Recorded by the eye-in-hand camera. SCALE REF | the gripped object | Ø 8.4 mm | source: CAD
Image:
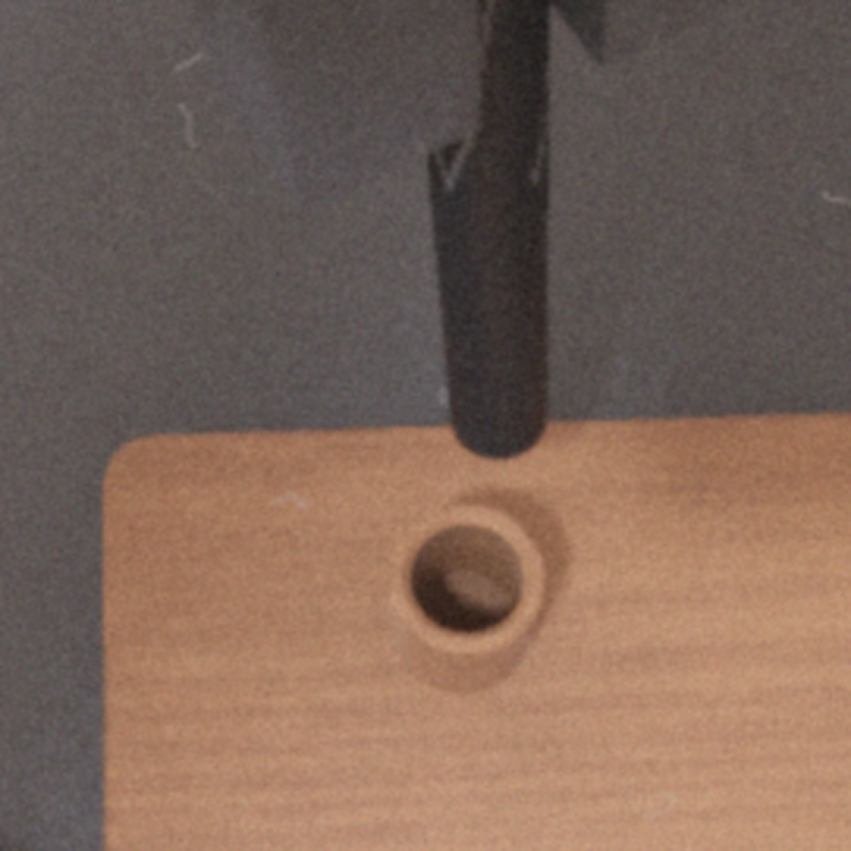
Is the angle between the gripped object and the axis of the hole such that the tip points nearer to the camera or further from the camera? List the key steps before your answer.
If it were straight, the gripped object would be seen about 24° from end-on
It's seen about 37° from end-on
Its tail end leans 37 - 24 = 13° further from the camera, so its tip points nearer to the camera
=> Nearer

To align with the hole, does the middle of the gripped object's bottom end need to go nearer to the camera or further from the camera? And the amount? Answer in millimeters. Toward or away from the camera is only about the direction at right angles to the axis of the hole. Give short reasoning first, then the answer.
Tip at (499, 420), hole at (467, 575)
Gap along the axis ≈ 11.5 mm
Pushed straight in, it lands at (491, 470)
Its miss has a component of 107.5 px further from the camera
Scale that way ≈ 10.06 px/mm
Offset = 107.5 / 10.06 = 10.7 mm
=> 10.7 mm nearer

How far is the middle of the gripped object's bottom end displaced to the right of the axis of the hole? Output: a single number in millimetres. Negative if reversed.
0.9

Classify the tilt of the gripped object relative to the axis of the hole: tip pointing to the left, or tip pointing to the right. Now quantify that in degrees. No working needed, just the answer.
6° right
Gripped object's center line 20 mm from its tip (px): (492, 256)
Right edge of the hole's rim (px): (524, 583)
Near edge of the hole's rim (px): (460, 630)
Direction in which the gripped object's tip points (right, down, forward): [0.03, 0.43, 0.90]
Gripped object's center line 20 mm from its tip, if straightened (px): (515, 306)
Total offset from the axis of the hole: 10.7 mm
